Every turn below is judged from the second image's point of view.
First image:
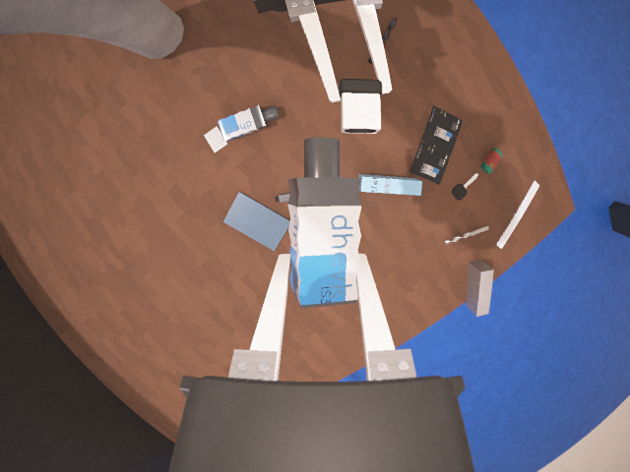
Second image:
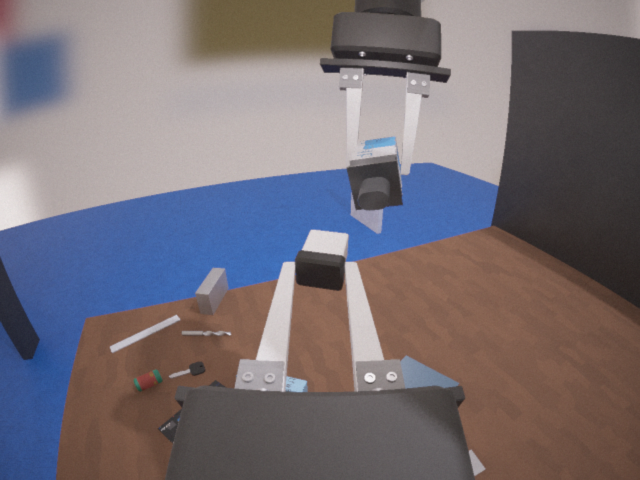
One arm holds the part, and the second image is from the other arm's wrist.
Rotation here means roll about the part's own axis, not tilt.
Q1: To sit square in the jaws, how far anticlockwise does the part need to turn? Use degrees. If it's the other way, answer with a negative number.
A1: -14.2
